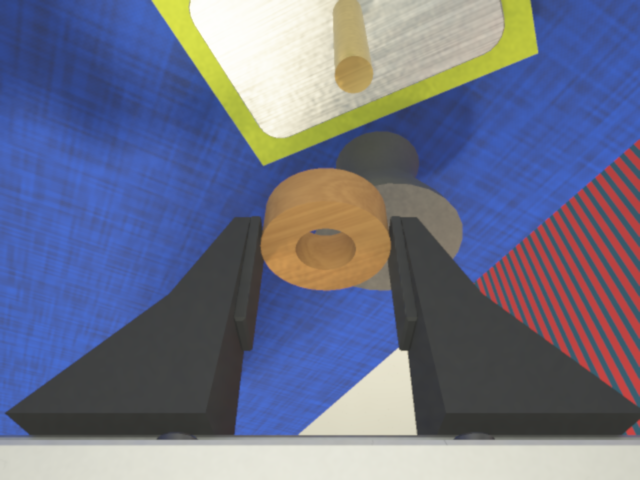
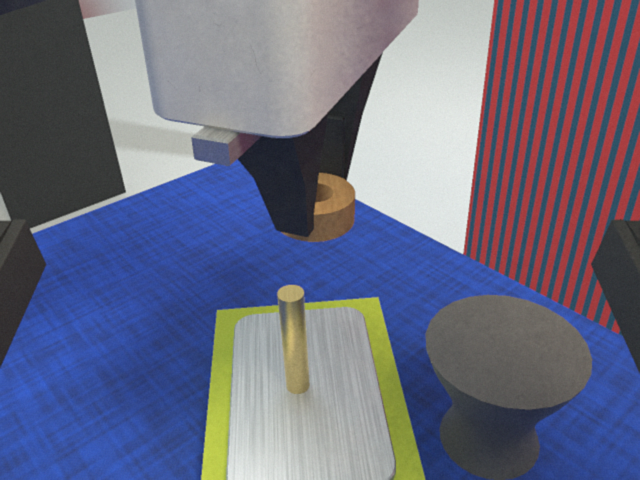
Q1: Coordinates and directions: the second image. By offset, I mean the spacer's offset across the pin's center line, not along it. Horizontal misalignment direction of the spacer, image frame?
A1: right
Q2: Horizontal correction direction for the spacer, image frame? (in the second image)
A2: left
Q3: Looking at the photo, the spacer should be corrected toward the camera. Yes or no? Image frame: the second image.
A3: No
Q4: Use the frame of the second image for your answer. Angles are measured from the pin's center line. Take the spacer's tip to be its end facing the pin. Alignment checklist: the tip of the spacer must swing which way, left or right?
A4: right
